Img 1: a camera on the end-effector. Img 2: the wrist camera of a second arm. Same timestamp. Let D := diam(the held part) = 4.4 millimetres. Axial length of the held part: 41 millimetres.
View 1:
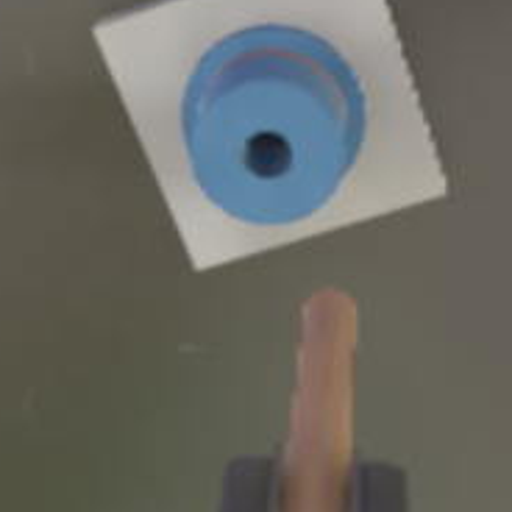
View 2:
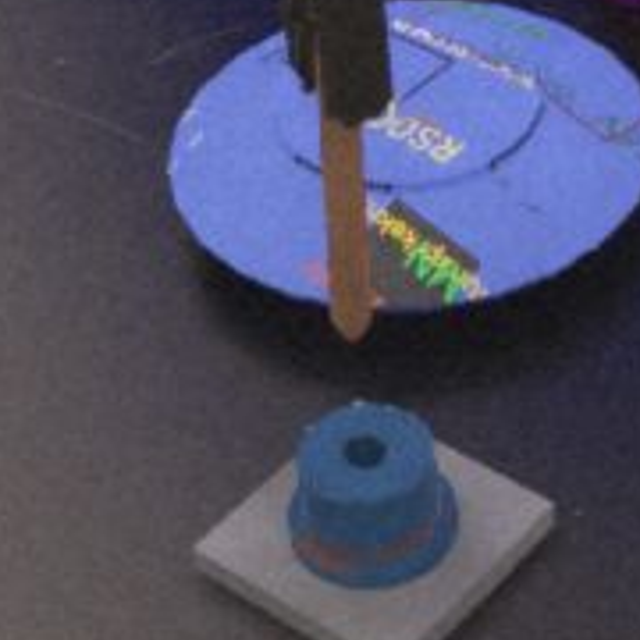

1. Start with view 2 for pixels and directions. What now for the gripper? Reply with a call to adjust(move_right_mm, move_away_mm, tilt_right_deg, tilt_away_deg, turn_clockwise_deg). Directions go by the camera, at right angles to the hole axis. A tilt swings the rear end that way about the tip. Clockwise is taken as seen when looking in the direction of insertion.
adjust(-0.1, 7.8, -3, -2, 0)
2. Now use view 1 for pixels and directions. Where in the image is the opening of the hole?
[267, 155]
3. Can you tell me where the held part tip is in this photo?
[330, 299]
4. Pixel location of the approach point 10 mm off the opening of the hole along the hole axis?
[260, 193]
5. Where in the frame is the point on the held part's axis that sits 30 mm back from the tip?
[316, 481]
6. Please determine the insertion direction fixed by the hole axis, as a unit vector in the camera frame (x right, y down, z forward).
[0.03, -0.47, 0.88]
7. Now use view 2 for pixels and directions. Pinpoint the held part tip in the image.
[352, 335]
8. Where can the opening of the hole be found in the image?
[365, 451]
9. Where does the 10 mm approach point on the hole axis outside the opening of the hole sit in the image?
[357, 388]
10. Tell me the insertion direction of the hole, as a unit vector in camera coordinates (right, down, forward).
[0.09, 0.77, 0.63]
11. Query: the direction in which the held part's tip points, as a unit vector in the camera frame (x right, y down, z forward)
[0.04, 0.80, 0.60]
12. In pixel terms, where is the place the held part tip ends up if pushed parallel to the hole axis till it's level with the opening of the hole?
[371, 500]
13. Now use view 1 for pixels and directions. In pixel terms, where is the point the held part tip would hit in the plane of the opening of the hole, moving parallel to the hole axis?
[335, 186]
